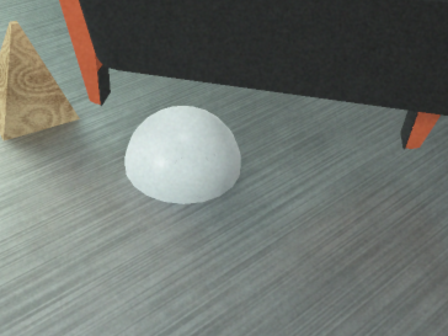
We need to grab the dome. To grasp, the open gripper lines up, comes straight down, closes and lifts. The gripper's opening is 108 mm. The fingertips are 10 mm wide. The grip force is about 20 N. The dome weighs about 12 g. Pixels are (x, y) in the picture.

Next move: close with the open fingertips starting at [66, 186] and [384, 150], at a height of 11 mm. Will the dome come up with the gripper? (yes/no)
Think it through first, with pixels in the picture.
Way in: clear.
The fingers overlap it by 5 mm from their tips.
They only catch its edge, so the first finger pushes it aside.
Answer: no
